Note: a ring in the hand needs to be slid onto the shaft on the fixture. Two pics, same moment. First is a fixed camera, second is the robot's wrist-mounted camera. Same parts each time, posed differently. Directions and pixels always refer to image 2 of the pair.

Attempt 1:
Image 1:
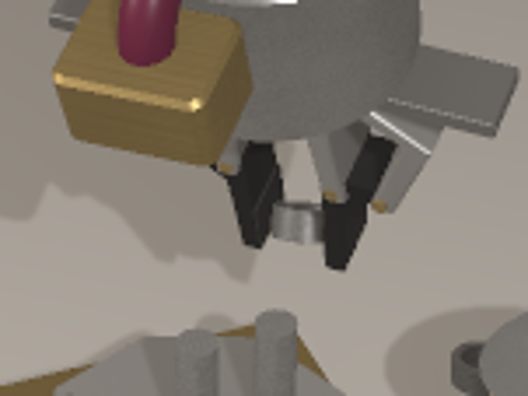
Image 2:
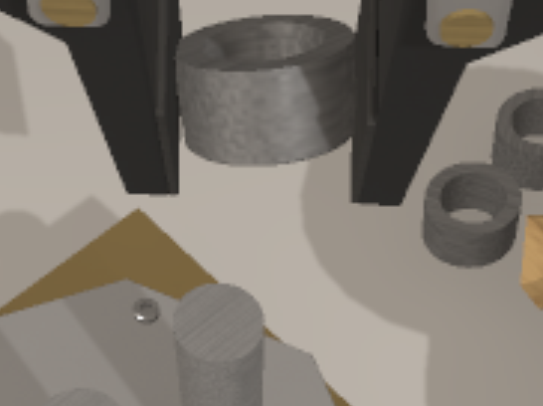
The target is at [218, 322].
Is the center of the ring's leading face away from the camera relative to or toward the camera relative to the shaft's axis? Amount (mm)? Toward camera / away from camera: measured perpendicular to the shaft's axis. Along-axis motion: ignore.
away, 3 mm
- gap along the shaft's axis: 34 mm

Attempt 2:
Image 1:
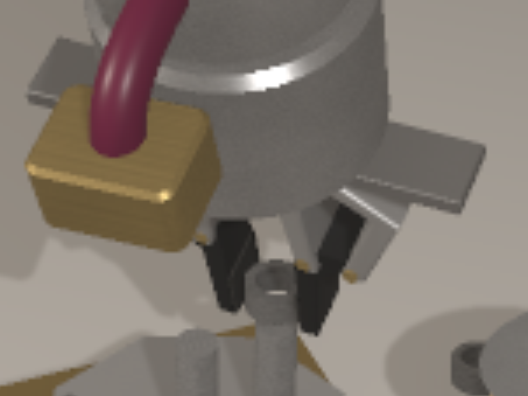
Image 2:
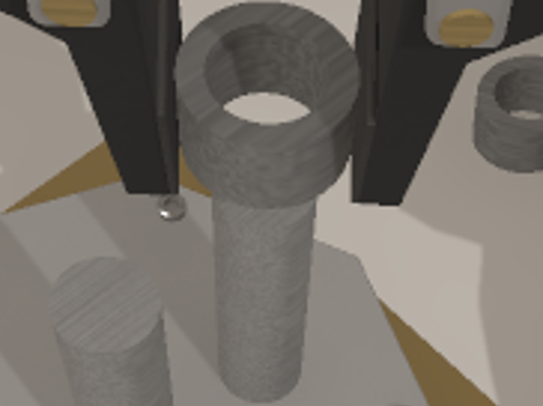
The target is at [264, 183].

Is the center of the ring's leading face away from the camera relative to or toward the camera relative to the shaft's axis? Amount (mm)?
0 mm
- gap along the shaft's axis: 7 mm

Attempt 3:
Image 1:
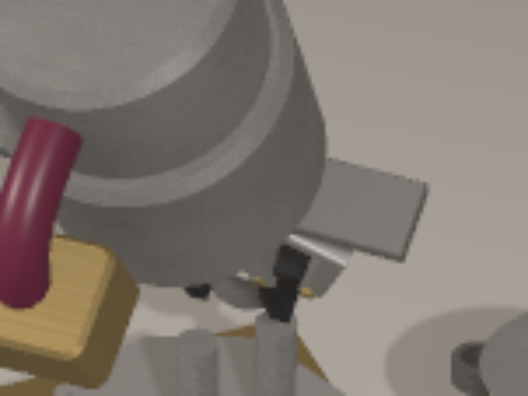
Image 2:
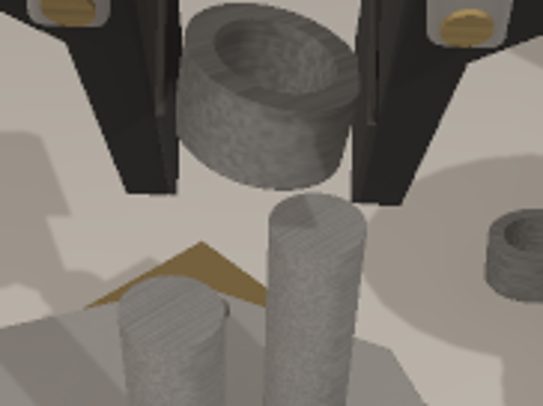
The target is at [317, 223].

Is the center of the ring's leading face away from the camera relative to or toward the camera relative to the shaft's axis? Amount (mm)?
toward, 8 mm
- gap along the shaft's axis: 17 mm

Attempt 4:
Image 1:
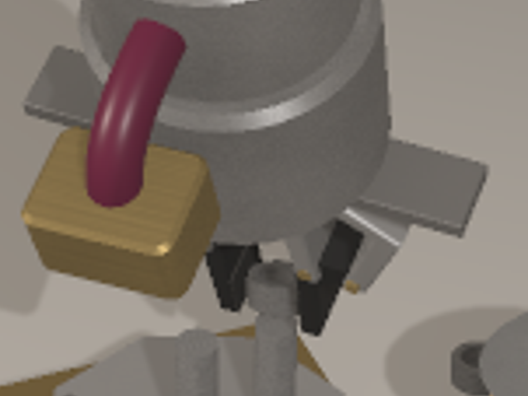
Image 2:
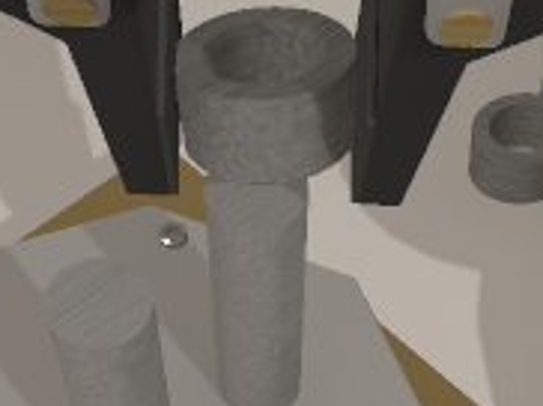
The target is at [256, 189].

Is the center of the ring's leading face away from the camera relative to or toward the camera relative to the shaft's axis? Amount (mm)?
toward, 2 mm
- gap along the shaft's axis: 11 mm

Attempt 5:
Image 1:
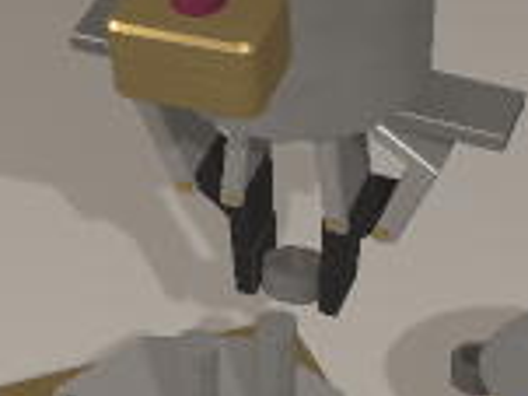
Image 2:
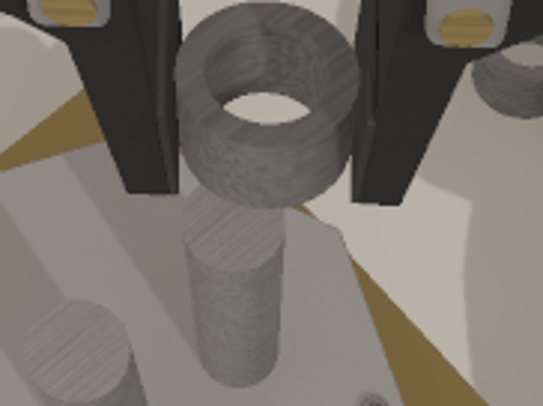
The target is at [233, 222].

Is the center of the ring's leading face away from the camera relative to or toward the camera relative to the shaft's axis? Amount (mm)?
away, 4 mm
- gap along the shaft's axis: 12 mm
